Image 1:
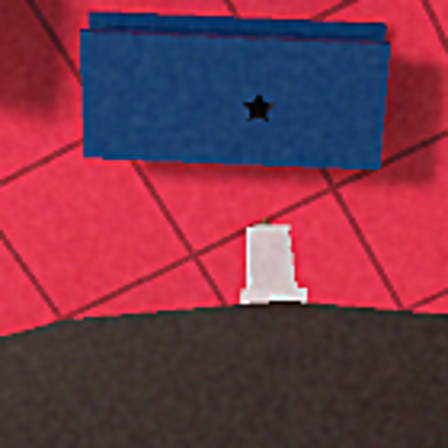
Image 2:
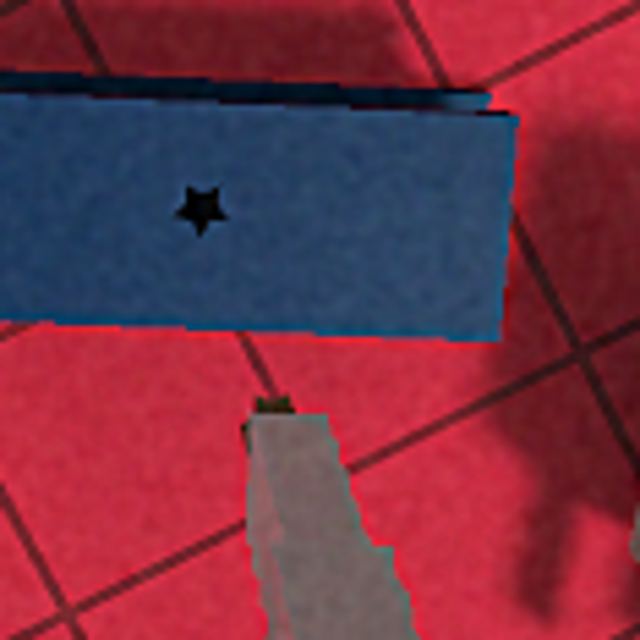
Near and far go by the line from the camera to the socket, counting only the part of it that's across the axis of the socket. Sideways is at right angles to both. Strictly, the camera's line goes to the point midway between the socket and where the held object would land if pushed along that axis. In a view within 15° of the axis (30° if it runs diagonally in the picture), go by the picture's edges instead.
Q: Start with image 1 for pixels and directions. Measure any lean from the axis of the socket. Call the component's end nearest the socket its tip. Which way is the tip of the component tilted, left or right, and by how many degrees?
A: Left, 3 degrees
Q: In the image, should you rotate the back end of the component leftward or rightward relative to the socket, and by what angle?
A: Leftward, 3°
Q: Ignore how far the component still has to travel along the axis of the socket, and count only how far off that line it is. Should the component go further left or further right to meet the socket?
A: left
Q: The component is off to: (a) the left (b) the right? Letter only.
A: b
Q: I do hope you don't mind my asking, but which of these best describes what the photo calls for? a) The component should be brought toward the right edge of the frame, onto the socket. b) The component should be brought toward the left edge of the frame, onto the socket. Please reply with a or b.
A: b
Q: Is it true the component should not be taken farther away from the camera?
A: No
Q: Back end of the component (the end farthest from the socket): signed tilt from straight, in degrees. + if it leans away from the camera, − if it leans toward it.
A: -4°
